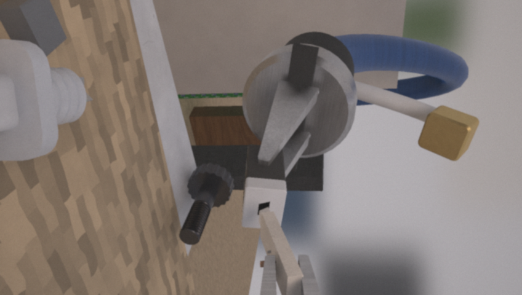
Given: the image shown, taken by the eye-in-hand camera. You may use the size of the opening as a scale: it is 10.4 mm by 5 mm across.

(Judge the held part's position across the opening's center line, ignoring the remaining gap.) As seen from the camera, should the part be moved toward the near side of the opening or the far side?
far
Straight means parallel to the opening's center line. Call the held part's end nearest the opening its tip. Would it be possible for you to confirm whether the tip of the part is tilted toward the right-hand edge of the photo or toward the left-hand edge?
It is tilted toward the left-hand edge.
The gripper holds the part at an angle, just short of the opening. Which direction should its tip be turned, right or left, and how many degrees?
Right, 13 degrees
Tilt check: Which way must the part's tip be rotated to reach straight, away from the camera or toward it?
The tip must be rotated 7° toward the camera.
